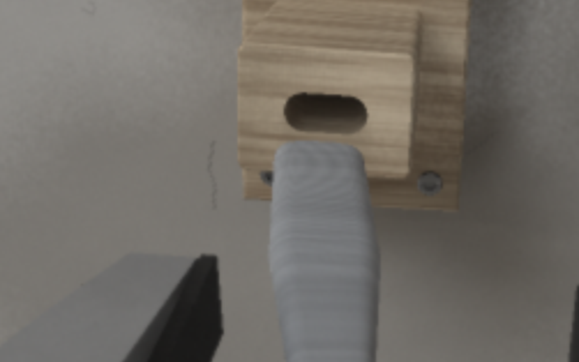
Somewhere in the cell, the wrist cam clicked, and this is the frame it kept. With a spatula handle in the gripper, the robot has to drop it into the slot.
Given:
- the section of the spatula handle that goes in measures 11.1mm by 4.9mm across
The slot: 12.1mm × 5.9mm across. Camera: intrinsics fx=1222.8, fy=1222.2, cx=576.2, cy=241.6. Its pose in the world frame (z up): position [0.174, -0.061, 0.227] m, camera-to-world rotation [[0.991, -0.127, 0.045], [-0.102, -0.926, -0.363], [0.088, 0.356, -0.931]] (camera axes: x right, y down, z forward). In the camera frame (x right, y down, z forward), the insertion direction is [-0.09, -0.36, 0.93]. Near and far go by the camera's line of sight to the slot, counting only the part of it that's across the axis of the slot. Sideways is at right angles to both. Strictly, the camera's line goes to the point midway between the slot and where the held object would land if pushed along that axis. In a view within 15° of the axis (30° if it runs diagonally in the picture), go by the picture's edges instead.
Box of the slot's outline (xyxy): [284, 92, 367, 134]
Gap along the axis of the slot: 22.6 mm
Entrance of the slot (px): (325, 113)
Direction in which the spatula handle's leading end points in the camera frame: [-0.21, -0.36, 0.91]
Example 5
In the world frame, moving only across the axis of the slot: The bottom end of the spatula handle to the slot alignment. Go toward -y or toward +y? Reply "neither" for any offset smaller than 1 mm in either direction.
neither
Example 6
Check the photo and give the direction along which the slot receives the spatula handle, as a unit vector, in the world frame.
[0.00, 0.00, -1.00]
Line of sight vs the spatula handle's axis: 17°
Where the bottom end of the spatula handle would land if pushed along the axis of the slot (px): (335, 107)
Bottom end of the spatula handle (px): (318, 152)
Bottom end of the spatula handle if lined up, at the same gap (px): (307, 159)
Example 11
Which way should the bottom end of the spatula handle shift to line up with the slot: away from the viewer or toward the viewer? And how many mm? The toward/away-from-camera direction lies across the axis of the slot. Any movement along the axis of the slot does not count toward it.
Away, 1.4 mm
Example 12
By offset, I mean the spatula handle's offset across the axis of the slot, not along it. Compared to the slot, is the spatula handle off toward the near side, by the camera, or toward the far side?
Toward the near side, 1.4 mm.
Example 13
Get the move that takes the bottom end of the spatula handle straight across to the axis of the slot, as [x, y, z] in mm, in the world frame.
[-1.6, -0.7, 0.0]
